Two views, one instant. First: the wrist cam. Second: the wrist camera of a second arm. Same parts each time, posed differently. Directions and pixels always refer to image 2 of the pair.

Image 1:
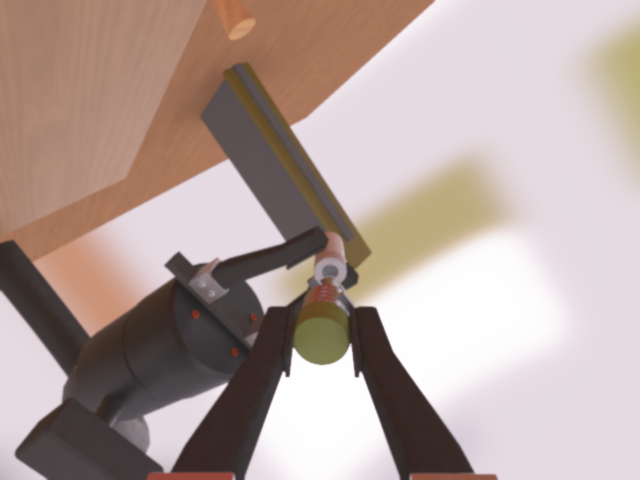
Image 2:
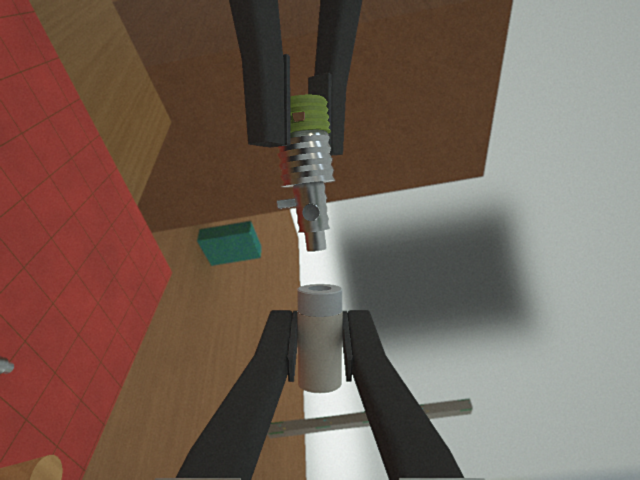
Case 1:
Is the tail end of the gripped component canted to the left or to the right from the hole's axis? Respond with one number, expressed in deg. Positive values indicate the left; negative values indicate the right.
7
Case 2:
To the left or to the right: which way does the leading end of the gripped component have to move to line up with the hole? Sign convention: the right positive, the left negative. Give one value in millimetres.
1.2
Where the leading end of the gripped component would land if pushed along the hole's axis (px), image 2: (316, 287)

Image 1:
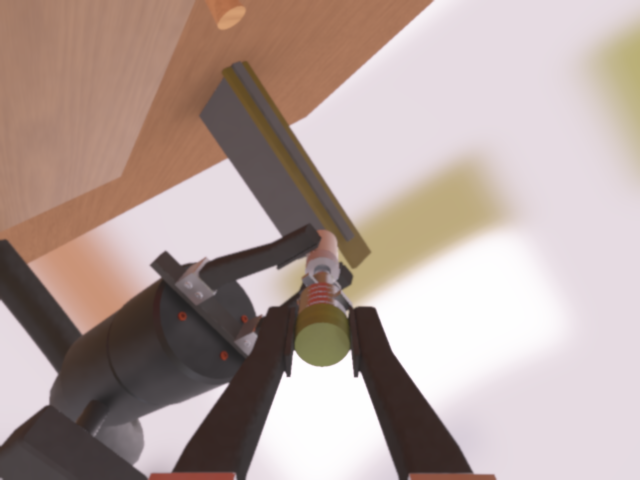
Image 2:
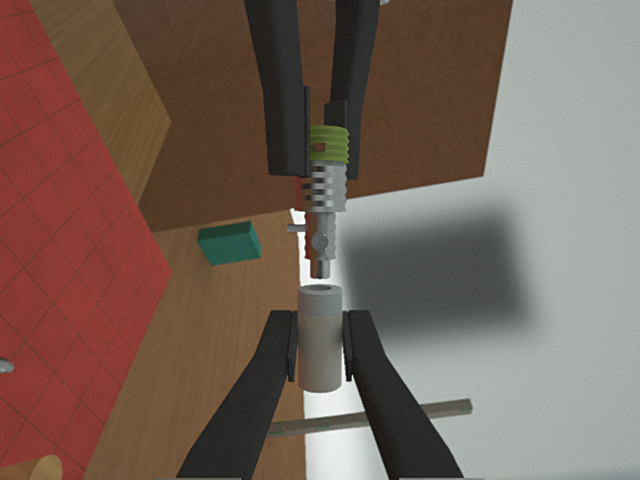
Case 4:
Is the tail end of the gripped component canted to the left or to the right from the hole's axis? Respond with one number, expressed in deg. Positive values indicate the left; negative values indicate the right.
0
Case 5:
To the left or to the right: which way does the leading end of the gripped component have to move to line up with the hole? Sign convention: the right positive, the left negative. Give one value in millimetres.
0.0
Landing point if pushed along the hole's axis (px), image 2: (319, 288)

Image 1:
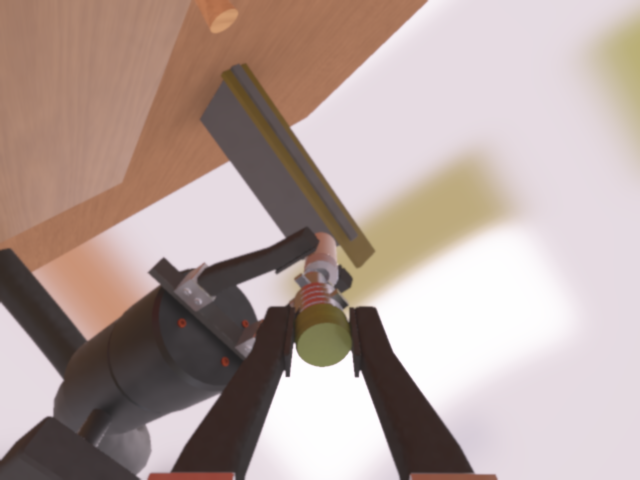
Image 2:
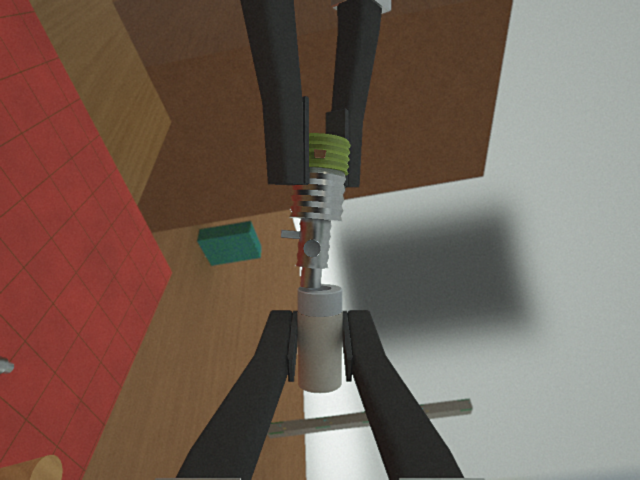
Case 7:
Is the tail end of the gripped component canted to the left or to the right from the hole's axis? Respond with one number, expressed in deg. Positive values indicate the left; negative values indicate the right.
-5
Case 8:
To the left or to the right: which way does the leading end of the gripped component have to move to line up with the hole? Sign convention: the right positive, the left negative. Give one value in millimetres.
3.4
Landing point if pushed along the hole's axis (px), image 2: (310, 289)

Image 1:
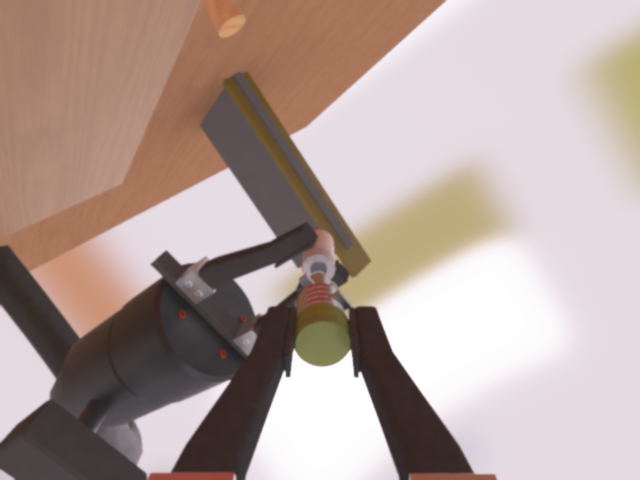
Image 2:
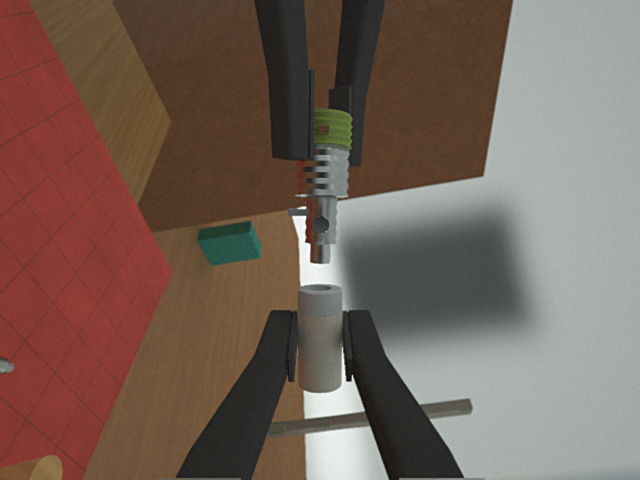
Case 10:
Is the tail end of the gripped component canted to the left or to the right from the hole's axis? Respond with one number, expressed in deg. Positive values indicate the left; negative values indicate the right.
-1
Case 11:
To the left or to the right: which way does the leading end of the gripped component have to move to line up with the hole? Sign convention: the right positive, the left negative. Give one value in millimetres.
0.1
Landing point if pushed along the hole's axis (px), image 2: (319, 288)

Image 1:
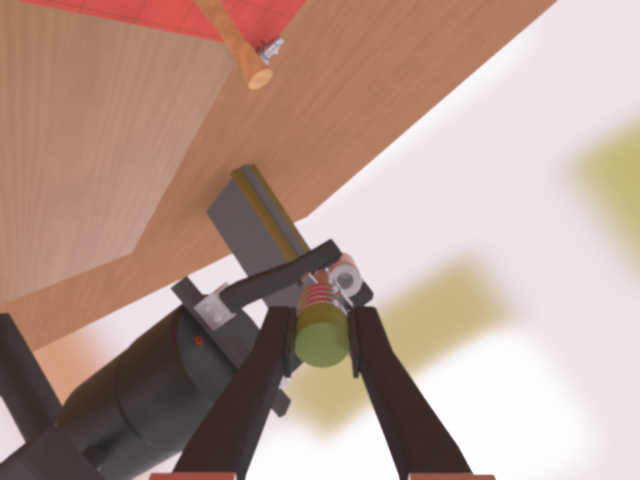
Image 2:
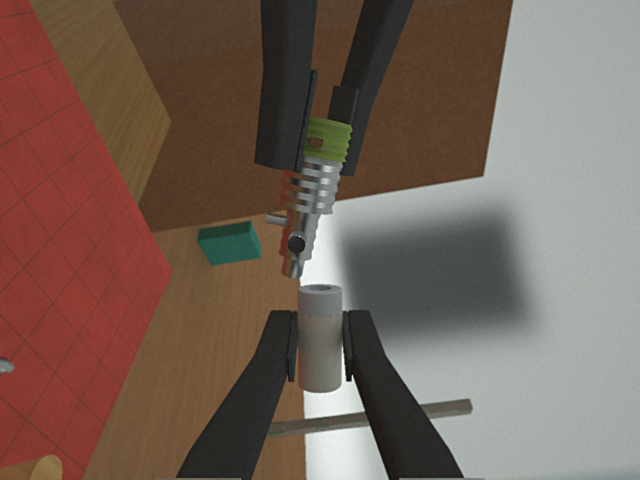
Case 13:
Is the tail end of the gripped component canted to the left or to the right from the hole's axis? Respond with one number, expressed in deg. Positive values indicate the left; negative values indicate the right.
-11
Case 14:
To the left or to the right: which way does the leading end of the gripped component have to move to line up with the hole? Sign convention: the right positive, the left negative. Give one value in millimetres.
9.8
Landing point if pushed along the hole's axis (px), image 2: (291, 292)
